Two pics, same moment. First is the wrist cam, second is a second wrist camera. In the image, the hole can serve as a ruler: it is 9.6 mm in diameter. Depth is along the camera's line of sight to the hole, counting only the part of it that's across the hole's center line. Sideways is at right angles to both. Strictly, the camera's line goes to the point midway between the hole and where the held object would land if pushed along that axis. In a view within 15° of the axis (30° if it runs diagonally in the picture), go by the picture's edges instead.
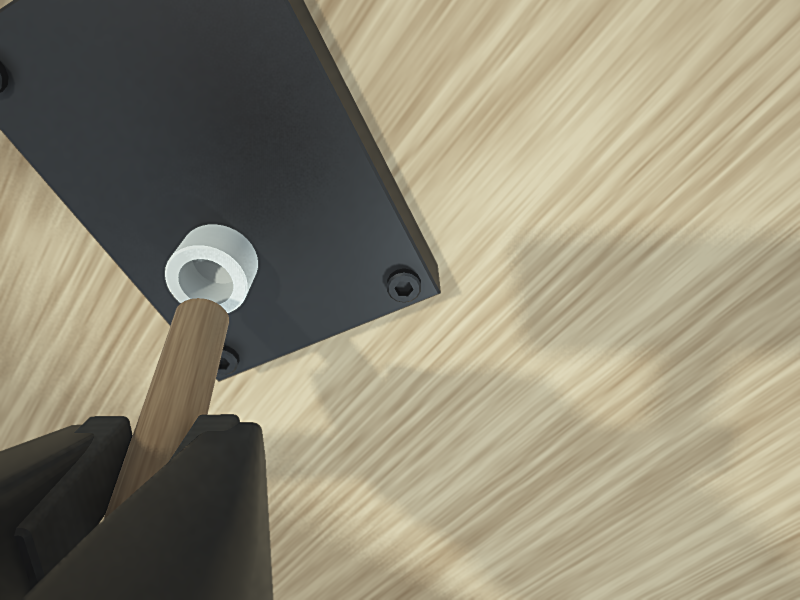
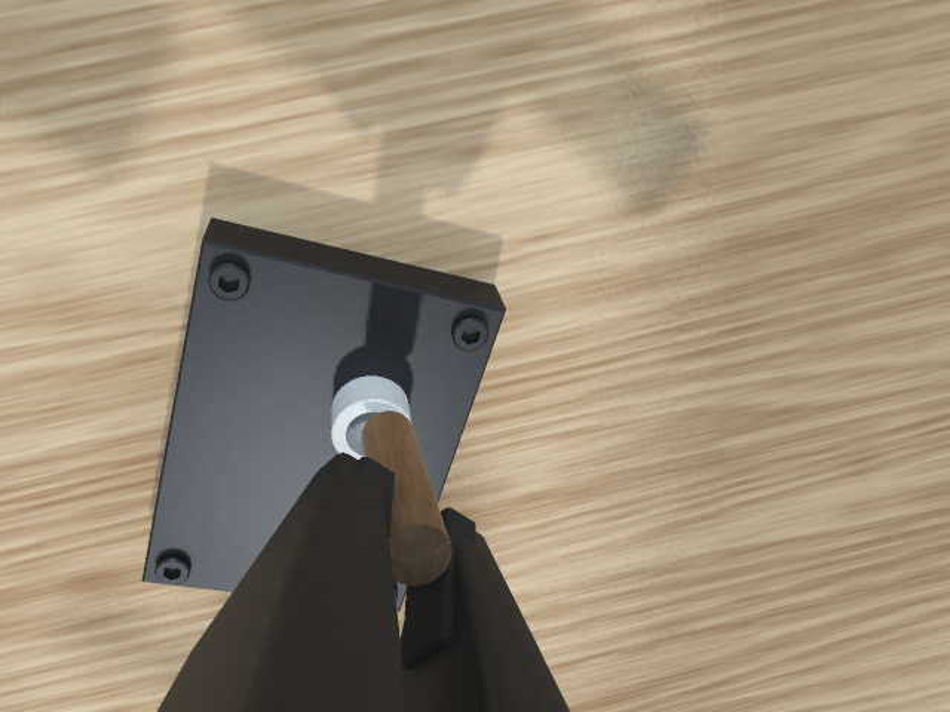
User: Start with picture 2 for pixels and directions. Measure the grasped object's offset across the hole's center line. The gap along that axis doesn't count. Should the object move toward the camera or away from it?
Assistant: away

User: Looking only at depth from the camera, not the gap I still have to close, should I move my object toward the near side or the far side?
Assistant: Toward the far side.

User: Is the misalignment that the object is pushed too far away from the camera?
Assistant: No

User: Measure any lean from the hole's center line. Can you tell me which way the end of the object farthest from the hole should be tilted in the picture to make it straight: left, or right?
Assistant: Left

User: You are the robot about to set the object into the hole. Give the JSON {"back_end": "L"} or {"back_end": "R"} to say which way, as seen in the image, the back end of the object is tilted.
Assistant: {"back_end": "R"}

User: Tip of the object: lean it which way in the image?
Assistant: Right

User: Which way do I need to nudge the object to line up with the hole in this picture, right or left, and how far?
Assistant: Left, 2.7 mm

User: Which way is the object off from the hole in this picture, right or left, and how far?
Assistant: Right, 2.7 mm

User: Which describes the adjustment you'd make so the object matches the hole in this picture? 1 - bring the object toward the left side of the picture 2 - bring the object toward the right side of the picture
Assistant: 1

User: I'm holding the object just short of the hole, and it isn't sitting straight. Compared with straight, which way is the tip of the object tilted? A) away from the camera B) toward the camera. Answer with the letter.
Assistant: A
